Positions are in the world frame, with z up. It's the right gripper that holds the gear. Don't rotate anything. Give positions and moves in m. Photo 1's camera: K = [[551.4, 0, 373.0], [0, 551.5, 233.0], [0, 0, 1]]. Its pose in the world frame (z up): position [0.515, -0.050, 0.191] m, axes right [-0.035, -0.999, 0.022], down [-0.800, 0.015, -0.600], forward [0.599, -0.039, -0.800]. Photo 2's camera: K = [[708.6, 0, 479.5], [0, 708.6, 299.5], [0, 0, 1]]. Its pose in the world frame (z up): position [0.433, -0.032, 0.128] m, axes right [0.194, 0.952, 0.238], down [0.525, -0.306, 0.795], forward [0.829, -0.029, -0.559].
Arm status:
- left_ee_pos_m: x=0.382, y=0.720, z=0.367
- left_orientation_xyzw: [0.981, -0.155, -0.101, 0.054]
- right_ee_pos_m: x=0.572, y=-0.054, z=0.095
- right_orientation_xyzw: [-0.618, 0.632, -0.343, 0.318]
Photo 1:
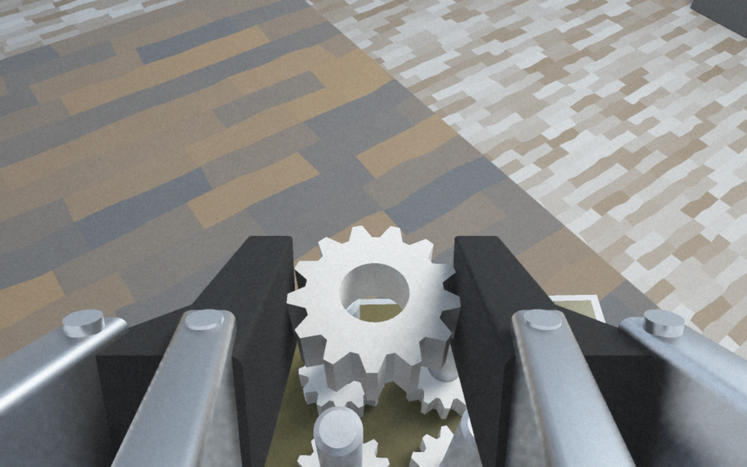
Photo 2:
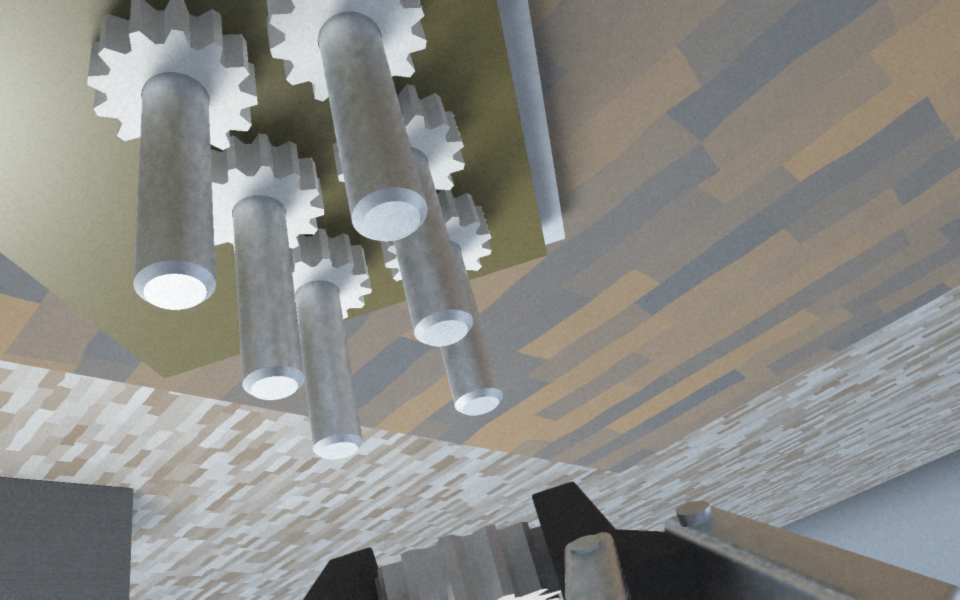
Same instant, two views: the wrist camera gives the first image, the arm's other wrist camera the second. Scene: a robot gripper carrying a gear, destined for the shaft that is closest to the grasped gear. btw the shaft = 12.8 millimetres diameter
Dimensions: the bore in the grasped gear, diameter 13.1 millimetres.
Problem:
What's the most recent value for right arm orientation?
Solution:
[-0.618, 0.632, -0.343, 0.318]
